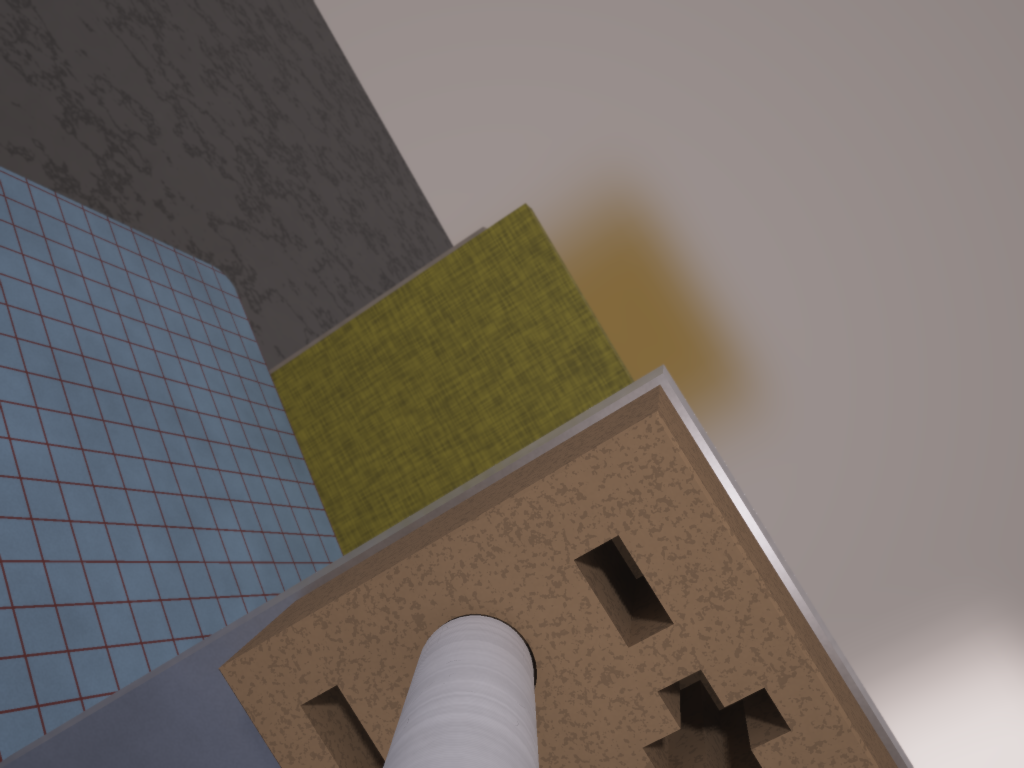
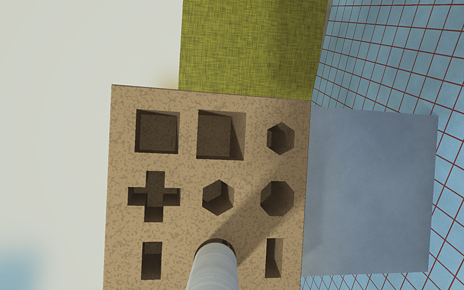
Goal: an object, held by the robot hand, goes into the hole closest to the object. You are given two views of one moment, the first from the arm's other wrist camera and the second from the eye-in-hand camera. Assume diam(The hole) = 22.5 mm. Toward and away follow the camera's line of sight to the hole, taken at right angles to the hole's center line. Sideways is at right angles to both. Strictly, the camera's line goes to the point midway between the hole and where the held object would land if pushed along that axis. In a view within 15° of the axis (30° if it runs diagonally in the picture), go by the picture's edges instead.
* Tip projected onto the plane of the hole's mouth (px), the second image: (214, 261)
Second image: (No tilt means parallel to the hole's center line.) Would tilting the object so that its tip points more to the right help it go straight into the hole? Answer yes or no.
no
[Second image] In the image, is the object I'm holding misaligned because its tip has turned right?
Yes
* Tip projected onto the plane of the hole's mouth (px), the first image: (479, 664)
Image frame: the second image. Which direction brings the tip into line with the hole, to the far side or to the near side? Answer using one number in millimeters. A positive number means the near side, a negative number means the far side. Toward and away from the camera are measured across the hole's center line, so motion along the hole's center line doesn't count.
1
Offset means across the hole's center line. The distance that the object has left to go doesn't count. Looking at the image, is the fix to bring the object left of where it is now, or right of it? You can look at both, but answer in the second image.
The fix is to bring it right.
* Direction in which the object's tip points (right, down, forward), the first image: [0.00, -0.02, 1.00]
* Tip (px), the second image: (215, 263)
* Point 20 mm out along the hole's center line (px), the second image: (222, 275)
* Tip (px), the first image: (475, 673)
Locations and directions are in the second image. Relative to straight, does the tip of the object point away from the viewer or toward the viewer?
away
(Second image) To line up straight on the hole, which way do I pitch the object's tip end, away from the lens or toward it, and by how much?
Toward the lens, 5°
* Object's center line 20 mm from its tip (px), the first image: (469, 715)
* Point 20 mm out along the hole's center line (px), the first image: (454, 721)
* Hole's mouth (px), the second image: (215, 259)
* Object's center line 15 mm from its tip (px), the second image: (214, 275)
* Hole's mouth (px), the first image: (479, 669)
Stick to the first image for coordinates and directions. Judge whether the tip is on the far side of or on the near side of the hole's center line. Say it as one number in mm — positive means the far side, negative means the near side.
-1
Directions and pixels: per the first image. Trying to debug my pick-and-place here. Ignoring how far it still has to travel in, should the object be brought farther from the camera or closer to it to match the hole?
Farther
